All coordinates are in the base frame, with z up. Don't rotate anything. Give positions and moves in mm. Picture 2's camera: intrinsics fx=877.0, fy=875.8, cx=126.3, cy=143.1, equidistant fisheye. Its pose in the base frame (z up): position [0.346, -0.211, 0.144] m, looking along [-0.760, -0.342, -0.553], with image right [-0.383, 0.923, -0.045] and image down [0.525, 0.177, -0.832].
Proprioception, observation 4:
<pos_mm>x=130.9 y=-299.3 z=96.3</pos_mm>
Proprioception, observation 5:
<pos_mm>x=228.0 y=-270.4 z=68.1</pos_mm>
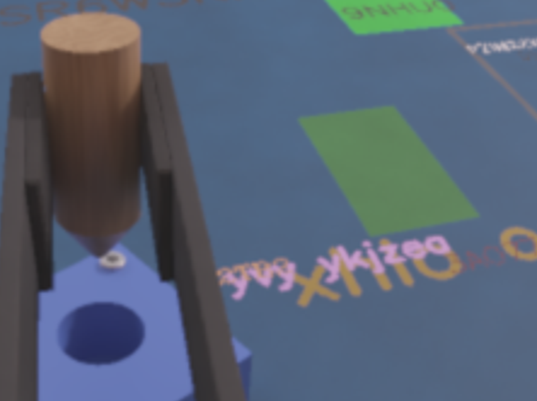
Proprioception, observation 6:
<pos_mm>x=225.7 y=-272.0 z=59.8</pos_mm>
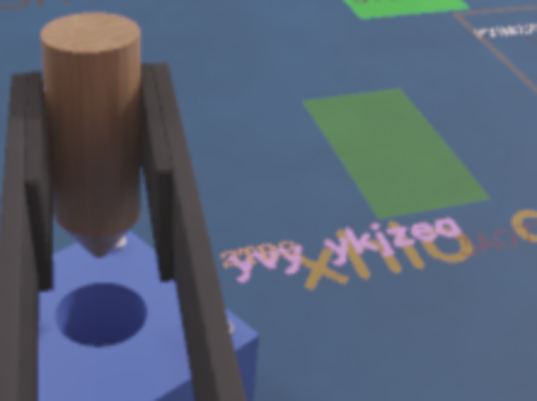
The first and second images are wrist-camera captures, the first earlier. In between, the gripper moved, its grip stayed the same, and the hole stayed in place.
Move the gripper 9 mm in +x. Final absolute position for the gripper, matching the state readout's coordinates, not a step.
x=234.7 y=-272.0 z=59.8

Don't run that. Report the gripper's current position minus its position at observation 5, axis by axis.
x=-2.3 y=-1.6 z=-8.3

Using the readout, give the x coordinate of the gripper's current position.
225.7 mm

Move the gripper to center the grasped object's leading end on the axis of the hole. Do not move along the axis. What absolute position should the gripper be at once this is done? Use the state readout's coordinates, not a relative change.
x=229.6 y=-270.8 z=59.8
